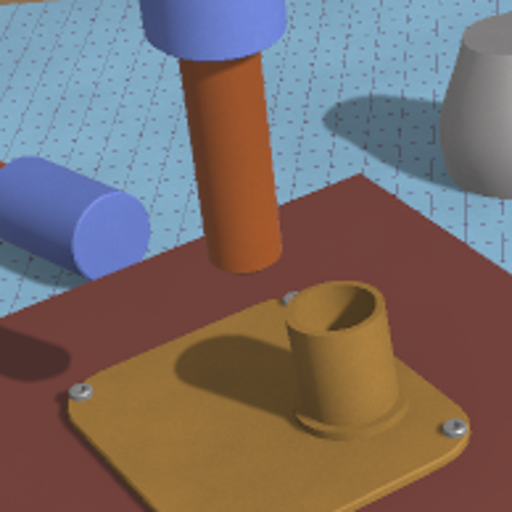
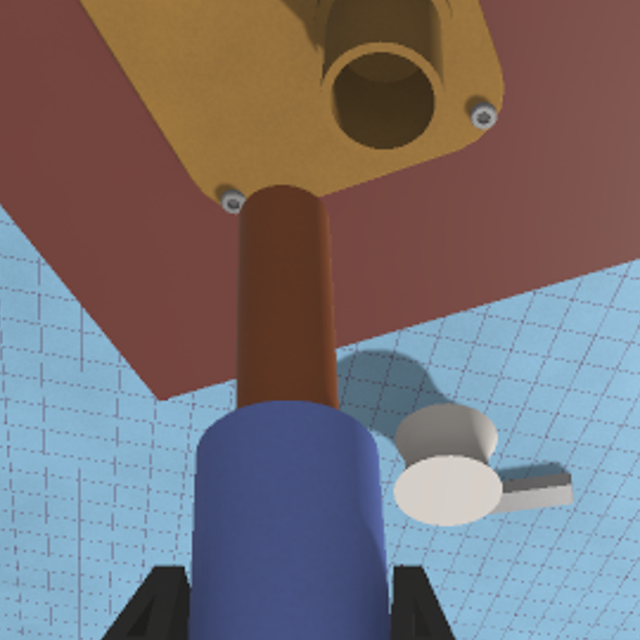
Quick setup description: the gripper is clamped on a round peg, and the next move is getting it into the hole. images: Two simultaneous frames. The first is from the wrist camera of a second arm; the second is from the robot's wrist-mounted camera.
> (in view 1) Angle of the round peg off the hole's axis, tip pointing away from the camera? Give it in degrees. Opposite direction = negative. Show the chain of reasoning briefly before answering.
Tip at (245,259)
30 mm back along its center line: (226,112)
If it were straight, that would be at (212,107)
The difference has a component of 6.5 px towards the camera
At about 2.62 px/mm, that's 6.5 / 2.62 = 2.5 mm
Its tail end leans asin(2.5 / 30) = 5° that way, so its tip points away from the camera
Answer: 5
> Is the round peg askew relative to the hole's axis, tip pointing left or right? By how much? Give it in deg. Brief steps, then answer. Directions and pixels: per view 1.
Tip at (245,259)
30 mm back along its center line: (226,112)
If it were straight, that would be at (212,107)
The difference has a component of 13.4 px right
At about 6.04 px/mm, that's 13.4 / 6.04 = 2.2 mm
Its tail end leans asin(2.2 / 30) = 4° that way, so its tip points left
Answer: 4 degrees left
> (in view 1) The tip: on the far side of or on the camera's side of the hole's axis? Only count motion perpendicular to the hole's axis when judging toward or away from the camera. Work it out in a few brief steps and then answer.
View 1: tip at (245,259), hole at (334,307)
View 2: tip at (284,213), hole at (382,102)
Let g be the gap along the axis, d the offset away from view 1's camera, and s the offset to the right in view 1
s ≈ -14.2 mm
In view 1 it looks 11.1 mm out along the axis: 0.85 g + 0.53 d + 0.01 s = 11.1
In view 2 it looks 15.9 mm out along the axis: 0.5 g - 0.86 d + 0.01 s = 15.9
Solving: g = 18.2 mm, d = -8.0 mm
Answer: camera's side
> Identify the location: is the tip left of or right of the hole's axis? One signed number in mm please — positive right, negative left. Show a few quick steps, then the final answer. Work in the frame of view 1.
Tip at (245,259), hole at (334,307)
Gap along the axis ≈ 18.4 mm
Pushed straight in, it lands at (263,343)
Its miss has a component of 76.2 px left
Scale that way ≈ 5.35 px/mm
Offset = 76.2 / 5.35 = 14.2 mm
Answer: -14.2
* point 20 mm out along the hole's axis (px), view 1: (317,216)
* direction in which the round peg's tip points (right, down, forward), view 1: [-0.03, 0.73, 0.69]
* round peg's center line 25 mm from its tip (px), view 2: (286,336)
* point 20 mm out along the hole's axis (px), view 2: (381,178)
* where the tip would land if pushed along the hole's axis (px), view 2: (291,143)
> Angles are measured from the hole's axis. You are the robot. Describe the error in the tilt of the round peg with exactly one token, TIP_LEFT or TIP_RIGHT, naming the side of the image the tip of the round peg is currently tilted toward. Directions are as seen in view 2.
TIP_LEFT
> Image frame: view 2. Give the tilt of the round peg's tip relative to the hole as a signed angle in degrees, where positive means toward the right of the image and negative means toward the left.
-5°
